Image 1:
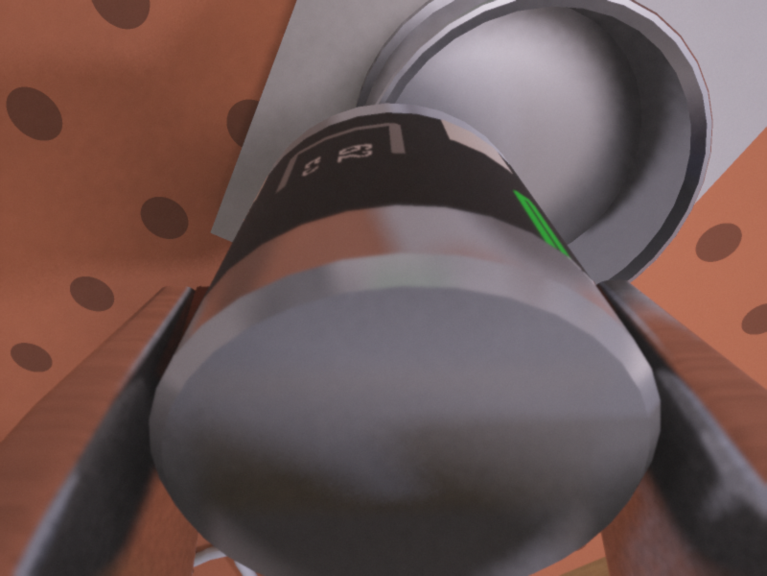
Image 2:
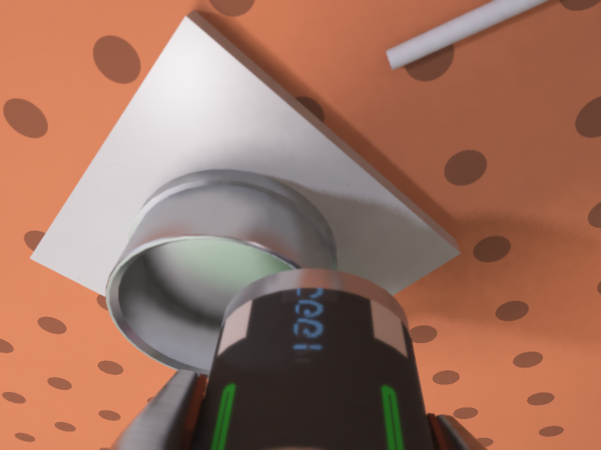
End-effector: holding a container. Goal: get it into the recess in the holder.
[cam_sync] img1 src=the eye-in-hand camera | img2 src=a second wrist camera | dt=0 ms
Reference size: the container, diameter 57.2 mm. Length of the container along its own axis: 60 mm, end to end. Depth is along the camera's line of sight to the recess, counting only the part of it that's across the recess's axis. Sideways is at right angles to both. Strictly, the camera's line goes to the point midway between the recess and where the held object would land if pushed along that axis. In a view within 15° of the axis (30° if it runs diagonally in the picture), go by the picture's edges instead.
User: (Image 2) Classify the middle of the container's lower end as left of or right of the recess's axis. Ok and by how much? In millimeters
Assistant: Right, 30.4 mm
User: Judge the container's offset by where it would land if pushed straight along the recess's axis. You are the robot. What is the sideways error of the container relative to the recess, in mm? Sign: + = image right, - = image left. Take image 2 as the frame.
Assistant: +30.4 mm
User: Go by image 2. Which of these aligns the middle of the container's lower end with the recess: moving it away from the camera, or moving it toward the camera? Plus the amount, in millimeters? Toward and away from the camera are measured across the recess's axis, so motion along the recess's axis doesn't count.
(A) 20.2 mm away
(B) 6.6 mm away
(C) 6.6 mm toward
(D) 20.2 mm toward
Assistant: B
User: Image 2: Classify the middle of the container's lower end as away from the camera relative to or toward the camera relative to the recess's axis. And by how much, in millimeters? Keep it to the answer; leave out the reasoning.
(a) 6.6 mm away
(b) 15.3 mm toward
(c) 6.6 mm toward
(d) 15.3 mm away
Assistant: c
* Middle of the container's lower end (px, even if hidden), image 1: [390, 239]
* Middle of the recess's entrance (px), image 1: [529, 190]
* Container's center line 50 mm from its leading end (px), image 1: [401, 417]
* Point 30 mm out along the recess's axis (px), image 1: [580, 260]
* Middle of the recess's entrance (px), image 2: [220, 321]
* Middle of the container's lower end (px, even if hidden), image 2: [314, 329]
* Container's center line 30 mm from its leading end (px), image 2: [312, 424]
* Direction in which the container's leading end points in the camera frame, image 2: [0.05, -0.62, 0.78]
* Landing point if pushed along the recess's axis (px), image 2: [315, 320]
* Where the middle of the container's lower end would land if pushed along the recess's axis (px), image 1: [390, 232]
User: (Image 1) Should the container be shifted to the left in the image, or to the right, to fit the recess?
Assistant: It should be shifted to the right.
